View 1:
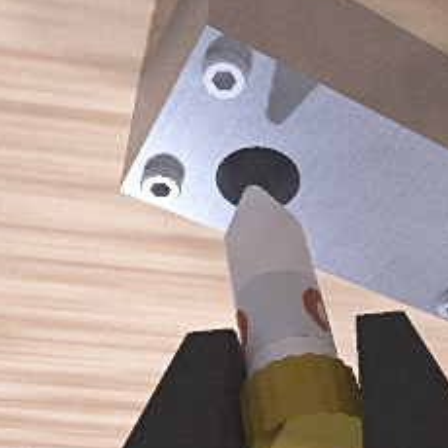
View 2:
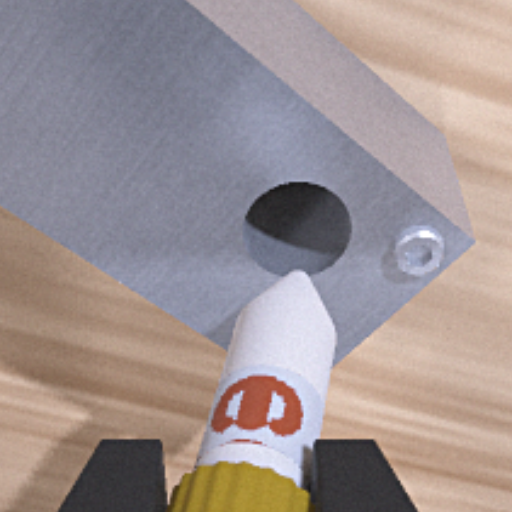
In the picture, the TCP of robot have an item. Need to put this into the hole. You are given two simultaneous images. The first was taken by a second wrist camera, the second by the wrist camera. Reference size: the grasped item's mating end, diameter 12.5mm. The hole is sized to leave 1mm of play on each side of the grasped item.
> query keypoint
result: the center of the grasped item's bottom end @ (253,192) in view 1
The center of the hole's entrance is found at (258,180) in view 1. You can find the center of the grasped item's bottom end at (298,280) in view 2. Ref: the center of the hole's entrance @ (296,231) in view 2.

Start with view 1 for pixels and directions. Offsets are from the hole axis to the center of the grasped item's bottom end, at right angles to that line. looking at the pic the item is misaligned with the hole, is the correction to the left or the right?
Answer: to the right
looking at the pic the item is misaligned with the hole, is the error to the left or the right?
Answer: to the left
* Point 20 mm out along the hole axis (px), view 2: (303,324)
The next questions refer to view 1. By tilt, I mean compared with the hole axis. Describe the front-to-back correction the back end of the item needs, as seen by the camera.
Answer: Leaning away from the camera
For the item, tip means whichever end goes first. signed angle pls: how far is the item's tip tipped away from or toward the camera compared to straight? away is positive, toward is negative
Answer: +3.7°
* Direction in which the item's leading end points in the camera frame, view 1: [-0.18, -0.78, 0.60]
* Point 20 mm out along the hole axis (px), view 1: (255,268)
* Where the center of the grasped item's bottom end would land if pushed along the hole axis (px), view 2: (296,252)
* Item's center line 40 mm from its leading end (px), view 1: (297,387)
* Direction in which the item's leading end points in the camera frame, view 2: [0.18, -0.74, 0.64]
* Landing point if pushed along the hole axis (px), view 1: (254,166)
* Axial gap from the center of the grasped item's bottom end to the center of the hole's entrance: 6.4 mm
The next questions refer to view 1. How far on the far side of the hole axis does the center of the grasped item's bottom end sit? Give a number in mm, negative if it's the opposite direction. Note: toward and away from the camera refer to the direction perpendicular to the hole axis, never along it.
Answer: -3.1
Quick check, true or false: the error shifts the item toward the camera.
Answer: True
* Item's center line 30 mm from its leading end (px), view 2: (260,442)
